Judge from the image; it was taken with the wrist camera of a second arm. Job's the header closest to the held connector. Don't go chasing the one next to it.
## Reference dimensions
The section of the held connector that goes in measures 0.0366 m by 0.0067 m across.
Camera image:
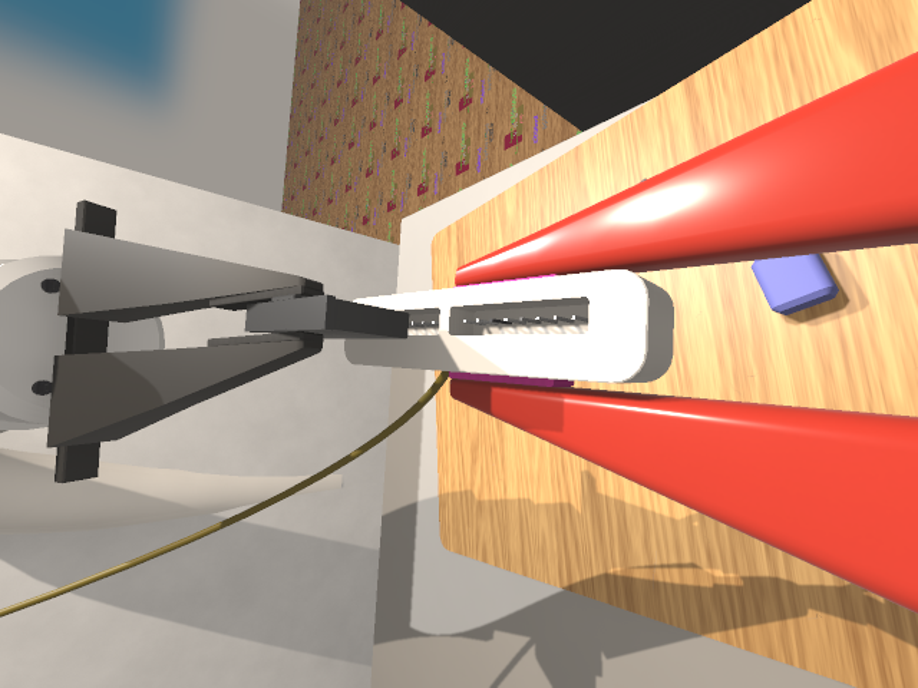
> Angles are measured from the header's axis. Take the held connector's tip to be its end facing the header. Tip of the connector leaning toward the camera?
No
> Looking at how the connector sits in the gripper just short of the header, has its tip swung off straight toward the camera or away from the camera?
Its tip has swung 2° away from the camera.
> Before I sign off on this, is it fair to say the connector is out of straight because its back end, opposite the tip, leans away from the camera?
No
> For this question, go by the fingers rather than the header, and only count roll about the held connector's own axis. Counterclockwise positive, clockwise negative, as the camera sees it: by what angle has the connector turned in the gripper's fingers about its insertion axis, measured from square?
-4°
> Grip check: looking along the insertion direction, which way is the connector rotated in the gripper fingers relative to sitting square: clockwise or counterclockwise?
Clockwise
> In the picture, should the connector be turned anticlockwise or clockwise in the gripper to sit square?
anticlockwise
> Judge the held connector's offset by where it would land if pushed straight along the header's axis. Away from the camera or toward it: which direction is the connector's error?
Away from the camera.
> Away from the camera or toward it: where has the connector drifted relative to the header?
Away from it
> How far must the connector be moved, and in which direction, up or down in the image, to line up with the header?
2 mm up
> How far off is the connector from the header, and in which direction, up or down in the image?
2 mm down
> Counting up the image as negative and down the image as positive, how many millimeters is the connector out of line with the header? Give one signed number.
+2 mm
